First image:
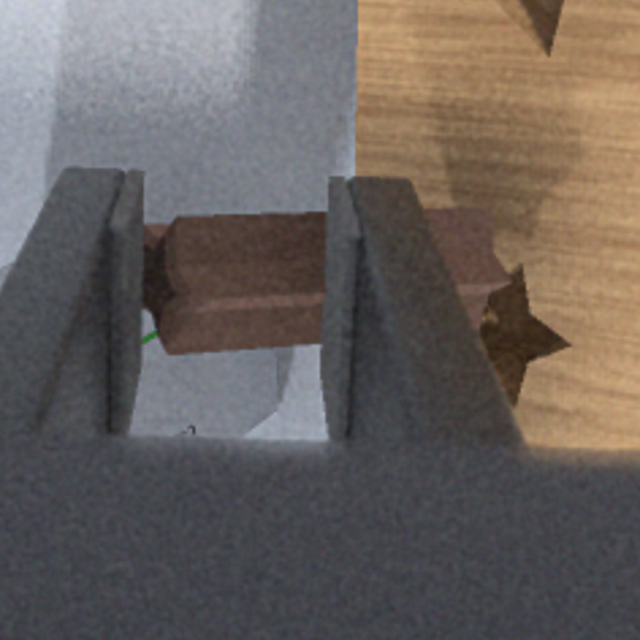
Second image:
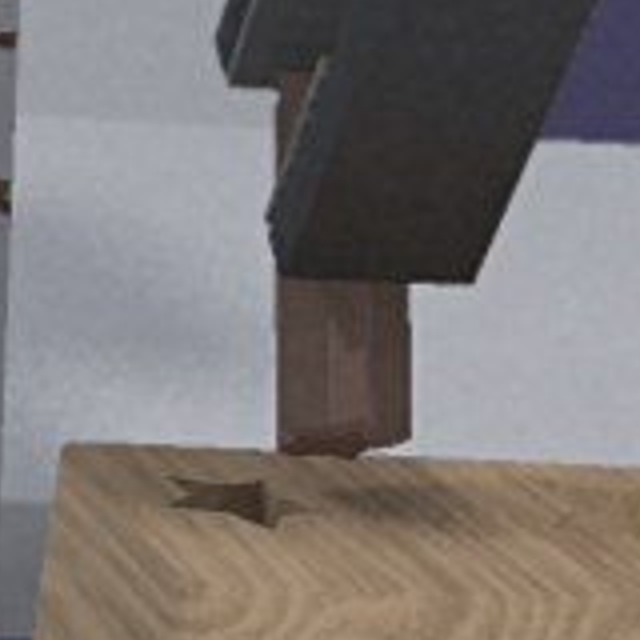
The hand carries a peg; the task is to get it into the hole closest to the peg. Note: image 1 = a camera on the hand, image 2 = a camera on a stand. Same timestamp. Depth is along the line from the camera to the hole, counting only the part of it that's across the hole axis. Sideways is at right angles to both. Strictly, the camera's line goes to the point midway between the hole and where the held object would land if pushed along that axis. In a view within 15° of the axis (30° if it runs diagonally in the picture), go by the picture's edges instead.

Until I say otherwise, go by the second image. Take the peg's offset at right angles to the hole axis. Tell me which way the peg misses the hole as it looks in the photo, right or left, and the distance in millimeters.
Right, 8 millimeters

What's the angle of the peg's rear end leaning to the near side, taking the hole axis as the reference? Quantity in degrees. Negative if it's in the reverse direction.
-32

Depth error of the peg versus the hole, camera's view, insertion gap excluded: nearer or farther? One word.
farther

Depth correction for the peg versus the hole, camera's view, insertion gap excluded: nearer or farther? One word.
nearer

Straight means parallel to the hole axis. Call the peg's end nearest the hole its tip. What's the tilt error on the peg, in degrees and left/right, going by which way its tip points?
9° right

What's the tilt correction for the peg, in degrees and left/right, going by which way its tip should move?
9° left

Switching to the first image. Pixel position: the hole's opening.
(495, 333)

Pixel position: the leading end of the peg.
(479, 264)

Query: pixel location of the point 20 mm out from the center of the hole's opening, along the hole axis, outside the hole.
(417, 383)

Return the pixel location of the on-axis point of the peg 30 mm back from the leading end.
(217, 277)

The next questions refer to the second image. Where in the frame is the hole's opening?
(240, 501)

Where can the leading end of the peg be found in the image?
(338, 446)

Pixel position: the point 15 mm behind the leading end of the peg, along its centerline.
(336, 293)

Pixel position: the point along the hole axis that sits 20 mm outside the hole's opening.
(273, 291)

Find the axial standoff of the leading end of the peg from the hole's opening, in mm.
6 mm

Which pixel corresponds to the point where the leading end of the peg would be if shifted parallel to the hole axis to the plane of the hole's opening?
(328, 505)

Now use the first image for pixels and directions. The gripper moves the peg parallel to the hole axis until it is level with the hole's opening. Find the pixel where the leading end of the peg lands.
(500, 253)
